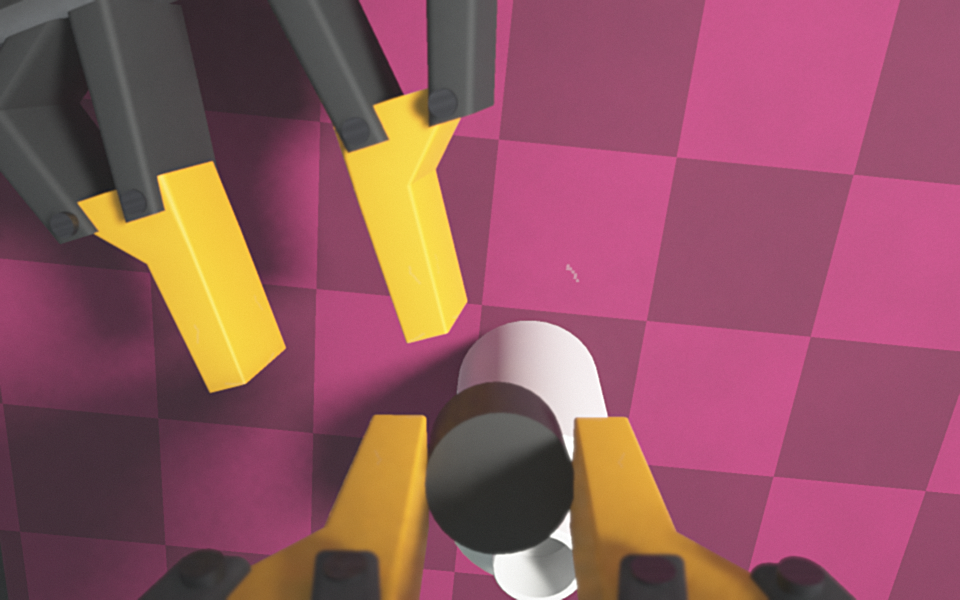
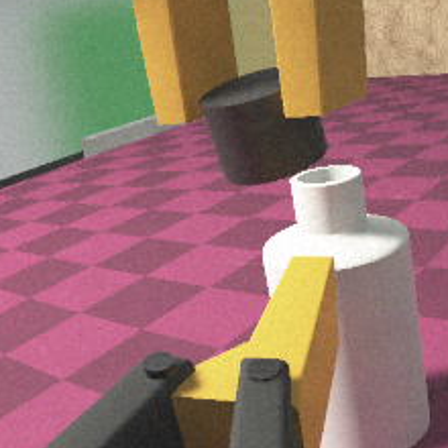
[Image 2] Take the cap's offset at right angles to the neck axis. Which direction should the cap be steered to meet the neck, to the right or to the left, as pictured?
It should be steered to the right.
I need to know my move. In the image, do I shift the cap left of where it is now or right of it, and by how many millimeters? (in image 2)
Right of it, 10.6 mm
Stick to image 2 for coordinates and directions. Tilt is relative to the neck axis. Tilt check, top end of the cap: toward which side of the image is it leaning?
Left
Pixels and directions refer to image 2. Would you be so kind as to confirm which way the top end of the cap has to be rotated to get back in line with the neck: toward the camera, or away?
Away
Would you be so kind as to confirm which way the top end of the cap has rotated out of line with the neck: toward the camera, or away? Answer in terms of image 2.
Toward
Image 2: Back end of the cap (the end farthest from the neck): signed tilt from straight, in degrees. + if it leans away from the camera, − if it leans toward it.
-8.3°
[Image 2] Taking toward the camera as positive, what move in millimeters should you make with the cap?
-35.1 mm
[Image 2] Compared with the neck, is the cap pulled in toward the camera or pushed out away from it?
Pulled in
